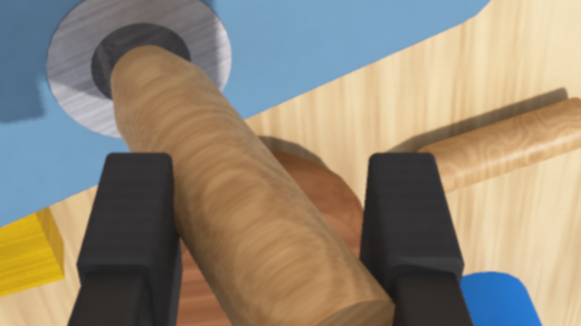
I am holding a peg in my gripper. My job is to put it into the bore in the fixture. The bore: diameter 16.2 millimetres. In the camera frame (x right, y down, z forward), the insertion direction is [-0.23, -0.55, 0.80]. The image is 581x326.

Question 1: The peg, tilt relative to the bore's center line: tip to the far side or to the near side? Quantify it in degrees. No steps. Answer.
near side, 1 degree

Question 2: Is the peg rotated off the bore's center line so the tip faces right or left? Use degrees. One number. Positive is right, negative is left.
-14
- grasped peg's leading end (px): [143, 75]
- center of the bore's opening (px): [141, 66]
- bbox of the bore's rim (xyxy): [90, 23, 191, 106]
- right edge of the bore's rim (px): [190, 58]
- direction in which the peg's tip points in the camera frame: [-0.47, -0.51, 0.73]
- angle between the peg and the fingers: 28 degrees
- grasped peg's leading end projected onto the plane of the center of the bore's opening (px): [142, 66]
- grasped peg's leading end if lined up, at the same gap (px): [143, 75]
